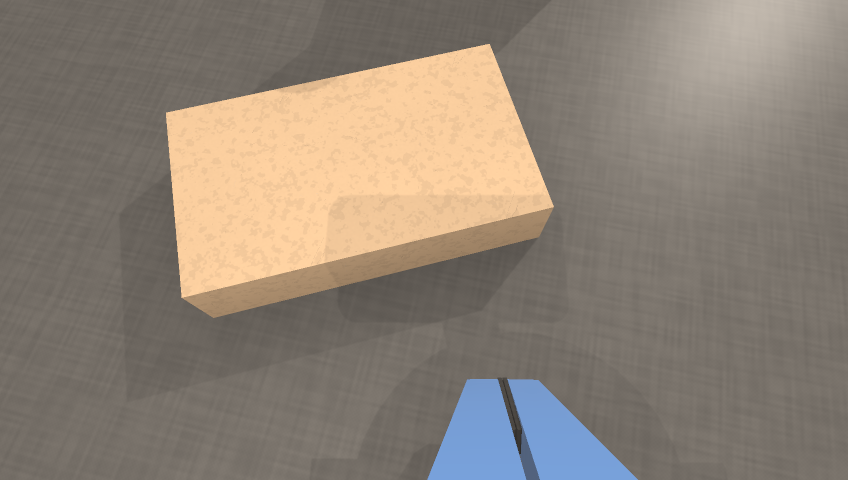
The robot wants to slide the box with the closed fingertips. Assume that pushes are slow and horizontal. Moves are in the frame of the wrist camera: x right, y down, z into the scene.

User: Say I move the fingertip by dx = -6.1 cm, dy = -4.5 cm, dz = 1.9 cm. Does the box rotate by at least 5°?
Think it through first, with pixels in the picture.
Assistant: The push goes from [501, 388] to [276, 211].
In the picture, it goes mostly left.
The center of mass is at [356, 176].
The push's line passes below the center of mass.
Pushing left, below the center of mass, turns it clockwise.
Answer: Yes

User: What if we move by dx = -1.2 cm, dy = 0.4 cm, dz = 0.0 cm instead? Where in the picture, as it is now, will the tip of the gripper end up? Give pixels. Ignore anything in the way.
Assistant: [453, 405]

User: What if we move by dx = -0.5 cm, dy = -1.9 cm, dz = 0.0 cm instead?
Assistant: [480, 309]
